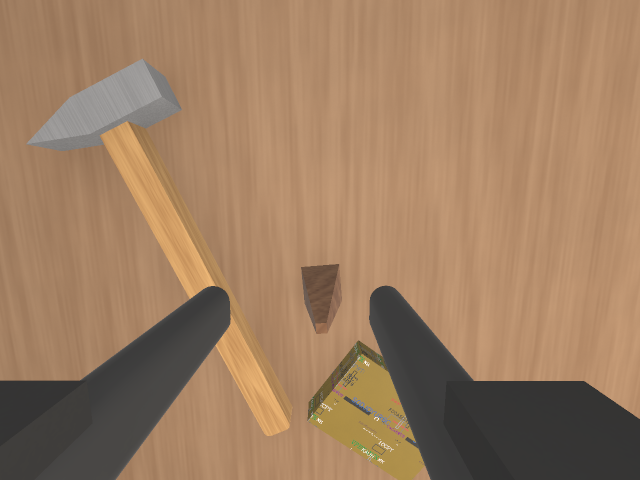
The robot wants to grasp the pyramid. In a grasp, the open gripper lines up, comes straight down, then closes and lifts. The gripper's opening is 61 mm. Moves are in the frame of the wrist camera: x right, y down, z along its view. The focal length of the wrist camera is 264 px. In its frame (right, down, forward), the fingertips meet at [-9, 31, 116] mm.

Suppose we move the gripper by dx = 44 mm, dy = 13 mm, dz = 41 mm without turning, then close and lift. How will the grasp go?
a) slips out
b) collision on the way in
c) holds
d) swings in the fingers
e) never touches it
b

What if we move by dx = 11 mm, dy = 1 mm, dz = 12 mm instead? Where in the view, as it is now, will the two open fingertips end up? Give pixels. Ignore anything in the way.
[262, 305] and [387, 305]

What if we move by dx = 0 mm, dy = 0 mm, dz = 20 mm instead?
[243, 299] and [362, 299]

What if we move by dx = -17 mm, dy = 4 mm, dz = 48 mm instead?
[230, 296] and [328, 296]

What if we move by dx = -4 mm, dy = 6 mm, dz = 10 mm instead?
[228, 317] and [356, 317]

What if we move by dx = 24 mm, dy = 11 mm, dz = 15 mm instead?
[289, 323] and [412, 323]

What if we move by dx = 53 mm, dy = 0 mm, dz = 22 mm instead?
[346, 298] and [463, 298]

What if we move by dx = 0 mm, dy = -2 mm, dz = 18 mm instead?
[242, 296] and [362, 296]

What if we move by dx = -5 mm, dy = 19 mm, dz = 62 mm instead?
[254, 313] and [344, 312]
